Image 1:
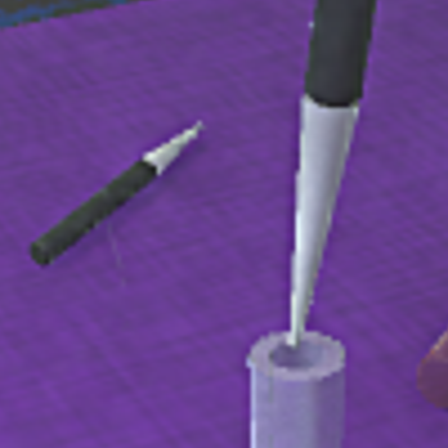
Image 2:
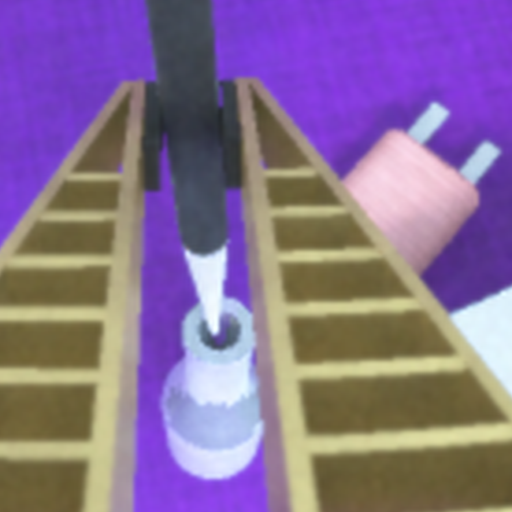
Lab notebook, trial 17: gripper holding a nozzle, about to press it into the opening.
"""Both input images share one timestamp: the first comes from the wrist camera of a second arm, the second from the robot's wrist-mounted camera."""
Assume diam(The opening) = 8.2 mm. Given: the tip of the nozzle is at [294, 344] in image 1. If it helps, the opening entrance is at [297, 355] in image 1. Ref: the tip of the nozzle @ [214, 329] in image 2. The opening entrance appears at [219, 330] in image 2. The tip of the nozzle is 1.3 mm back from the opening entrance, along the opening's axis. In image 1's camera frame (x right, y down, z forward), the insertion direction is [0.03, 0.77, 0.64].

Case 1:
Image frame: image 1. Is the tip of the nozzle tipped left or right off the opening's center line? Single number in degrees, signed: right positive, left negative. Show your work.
Tip at [294, 344]
30 mm back along its center line: [324, 143]
If it were straight, that would be at [294, 150]
The difference has a component of 31.0 px right
At about 7.41 px/mm, that's 31.0 / 7.41 = 4.2 mm
Its top leans asin(4.2 / 30) = 8° that way, so its tip points left
So: -8

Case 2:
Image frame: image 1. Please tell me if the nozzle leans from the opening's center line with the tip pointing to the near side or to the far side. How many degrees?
6 deg to the near side
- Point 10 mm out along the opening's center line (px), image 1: [297, 294]
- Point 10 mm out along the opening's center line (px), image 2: [220, 316]
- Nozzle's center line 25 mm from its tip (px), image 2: [207, 268]
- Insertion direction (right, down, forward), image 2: [0.00, 0.49, 0.87]
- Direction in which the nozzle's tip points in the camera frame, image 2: [0.06, 0.62, 0.78]
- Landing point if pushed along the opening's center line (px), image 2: [214, 331]
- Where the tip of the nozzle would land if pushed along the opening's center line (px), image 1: [294, 351]
